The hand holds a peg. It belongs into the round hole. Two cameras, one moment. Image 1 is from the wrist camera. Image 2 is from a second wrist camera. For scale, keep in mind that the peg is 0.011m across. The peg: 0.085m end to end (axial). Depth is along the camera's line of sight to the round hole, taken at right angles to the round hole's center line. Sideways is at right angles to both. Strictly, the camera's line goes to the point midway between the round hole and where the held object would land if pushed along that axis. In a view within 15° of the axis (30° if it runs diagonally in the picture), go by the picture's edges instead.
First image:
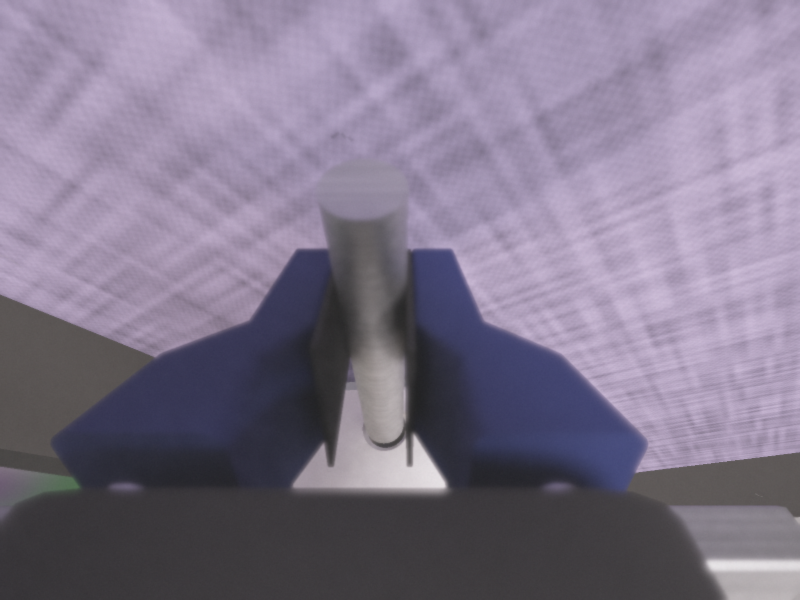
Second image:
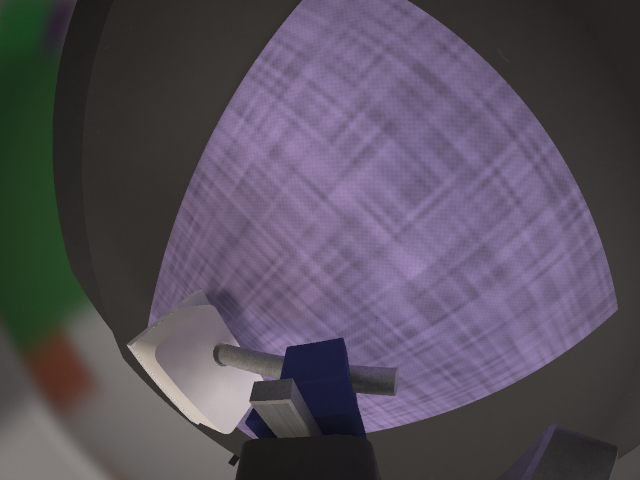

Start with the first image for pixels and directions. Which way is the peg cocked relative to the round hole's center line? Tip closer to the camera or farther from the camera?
farther
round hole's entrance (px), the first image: (385, 426)
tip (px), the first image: (384, 423)
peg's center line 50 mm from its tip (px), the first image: (376, 335)
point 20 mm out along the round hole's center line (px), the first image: (370, 399)
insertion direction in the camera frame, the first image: [0.17, 0.58, 0.80]
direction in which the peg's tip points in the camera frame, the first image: [0.00, 0.57, 0.82]
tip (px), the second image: (226, 354)
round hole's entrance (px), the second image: (223, 353)
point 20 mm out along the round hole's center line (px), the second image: (248, 356)
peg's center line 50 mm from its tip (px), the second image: (311, 373)
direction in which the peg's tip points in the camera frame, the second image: [-0.90, 0.09, 0.42]
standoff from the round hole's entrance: 2.4 mm
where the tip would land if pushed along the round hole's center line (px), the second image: (223, 353)
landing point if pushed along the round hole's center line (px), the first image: (385, 426)

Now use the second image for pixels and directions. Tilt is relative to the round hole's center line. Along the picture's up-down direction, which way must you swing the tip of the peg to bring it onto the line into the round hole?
Downward

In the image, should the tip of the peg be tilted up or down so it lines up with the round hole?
down
